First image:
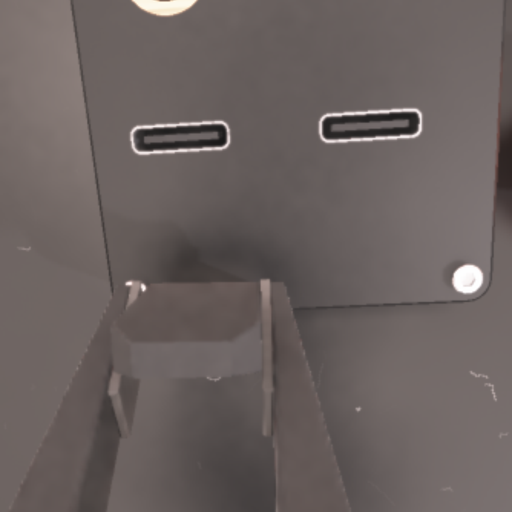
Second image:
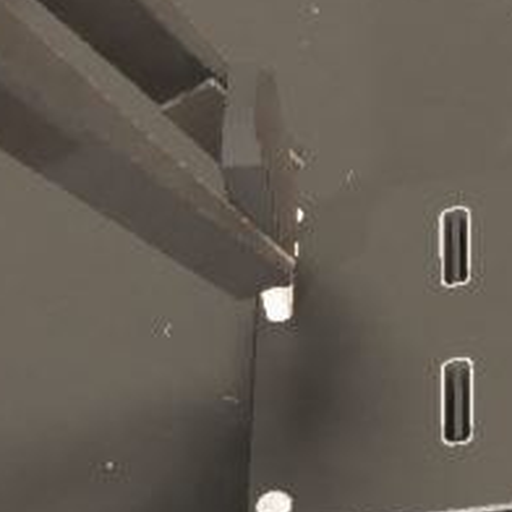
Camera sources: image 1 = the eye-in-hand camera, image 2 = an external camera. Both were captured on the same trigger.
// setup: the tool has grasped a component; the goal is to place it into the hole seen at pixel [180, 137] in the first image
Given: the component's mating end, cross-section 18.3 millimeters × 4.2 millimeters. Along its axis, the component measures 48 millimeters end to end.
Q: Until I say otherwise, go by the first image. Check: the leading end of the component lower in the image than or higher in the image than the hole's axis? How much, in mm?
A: 31.1 mm lower
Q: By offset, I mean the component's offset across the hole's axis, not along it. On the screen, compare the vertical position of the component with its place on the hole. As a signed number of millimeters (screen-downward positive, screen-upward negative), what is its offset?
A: +31.1 mm
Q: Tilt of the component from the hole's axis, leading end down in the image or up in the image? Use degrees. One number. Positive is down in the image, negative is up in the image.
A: 5
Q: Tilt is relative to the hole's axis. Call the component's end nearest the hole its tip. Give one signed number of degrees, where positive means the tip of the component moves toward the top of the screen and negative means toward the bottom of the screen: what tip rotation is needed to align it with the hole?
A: 5
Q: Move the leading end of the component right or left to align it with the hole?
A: left
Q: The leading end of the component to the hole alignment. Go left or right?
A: left
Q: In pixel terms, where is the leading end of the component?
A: [209, 292]
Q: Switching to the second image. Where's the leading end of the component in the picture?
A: [282, 281]
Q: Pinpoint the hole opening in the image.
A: [455, 246]
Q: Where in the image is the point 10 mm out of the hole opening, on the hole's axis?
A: [444, 206]
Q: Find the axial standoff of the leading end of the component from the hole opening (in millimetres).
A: 0.8
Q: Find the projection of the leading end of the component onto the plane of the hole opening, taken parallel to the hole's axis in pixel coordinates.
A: [283, 284]
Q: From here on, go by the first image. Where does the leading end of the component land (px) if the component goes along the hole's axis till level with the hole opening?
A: [210, 291]
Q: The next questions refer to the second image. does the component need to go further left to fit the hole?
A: no
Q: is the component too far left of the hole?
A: yes
